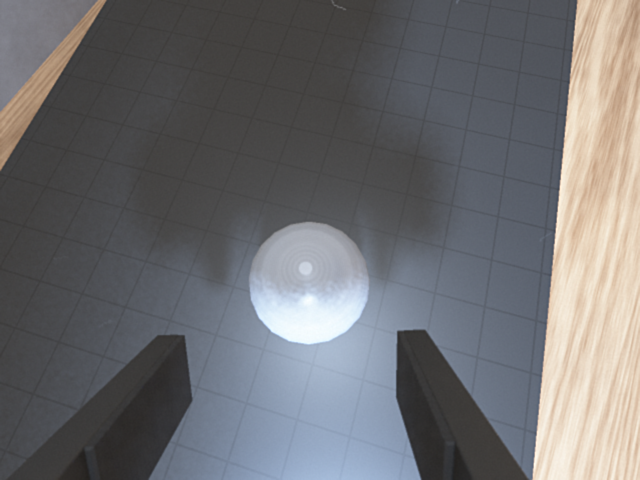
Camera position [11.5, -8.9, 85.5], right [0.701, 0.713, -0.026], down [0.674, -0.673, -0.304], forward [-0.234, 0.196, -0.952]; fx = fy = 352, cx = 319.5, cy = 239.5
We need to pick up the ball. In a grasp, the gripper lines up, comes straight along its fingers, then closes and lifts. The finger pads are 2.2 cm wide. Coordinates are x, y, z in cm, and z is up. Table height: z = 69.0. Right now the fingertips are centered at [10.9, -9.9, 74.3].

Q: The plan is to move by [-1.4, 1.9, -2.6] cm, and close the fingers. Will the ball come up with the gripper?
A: Yes.
